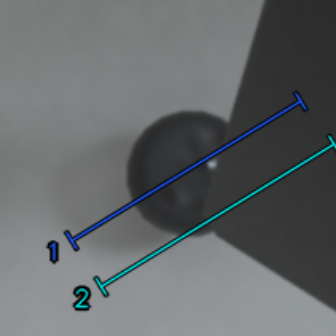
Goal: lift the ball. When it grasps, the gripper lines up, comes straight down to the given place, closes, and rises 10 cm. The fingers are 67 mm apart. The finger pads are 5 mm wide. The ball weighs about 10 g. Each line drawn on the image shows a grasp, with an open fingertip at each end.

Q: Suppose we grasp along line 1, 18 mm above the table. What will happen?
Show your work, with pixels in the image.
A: Open fingertips: [71, 240] and [300, 101]
Way in: clear.
The fingers overlap it by 14 mm from their tips.
Width at the pads: 30 mm
Once gripped, the pads press on it about 10° from head-on.
Weight: about 10 g
Center of mass: [189, 174], 1 mm horizontally from the middle of where it's gripped
The pads can hold that.
Answer: It's held firmly, and lifts cleanly.
